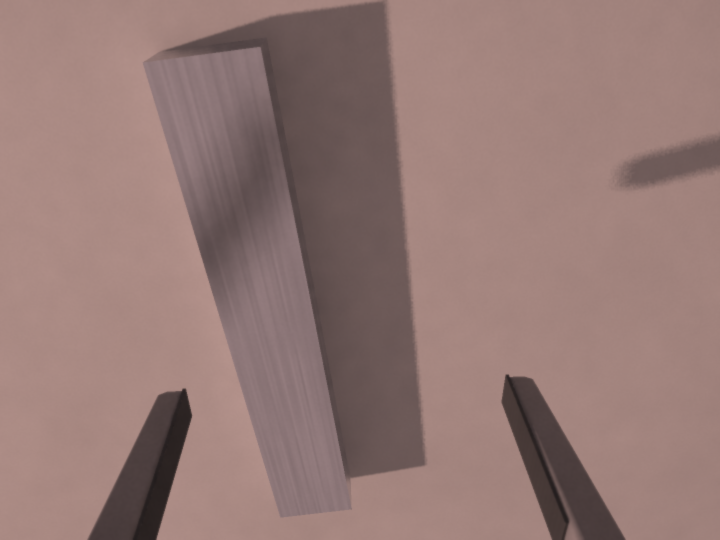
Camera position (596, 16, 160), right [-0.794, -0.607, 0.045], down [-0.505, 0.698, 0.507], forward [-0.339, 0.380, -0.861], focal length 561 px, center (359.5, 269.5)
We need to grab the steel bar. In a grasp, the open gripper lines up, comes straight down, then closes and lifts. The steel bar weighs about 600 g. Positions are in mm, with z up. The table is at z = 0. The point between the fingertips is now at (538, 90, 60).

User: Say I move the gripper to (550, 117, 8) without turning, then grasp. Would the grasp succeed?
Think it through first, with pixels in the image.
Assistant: Open fingertips: (152, 324) and (380, 315)
Their height above the table: 8 mm
Way in: clear.
The fingers overlap it by 7 mm from their tips.
Width at the pads: 29 mm
Once gripped, the pads press on it about 5° from head-on.
Weight: about 600 g
Center of mass: (274, 326), 3 mm horizontally from the middle of where it's gripped
The pads can hold that.
Answer: Yes.

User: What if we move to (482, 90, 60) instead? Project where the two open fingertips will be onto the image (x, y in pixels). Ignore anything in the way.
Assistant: (376, 490) and (648, 477)

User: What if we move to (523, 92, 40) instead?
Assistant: (249, 378) and (517, 367)

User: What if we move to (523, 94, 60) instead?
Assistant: (233, 437) and (532, 423)
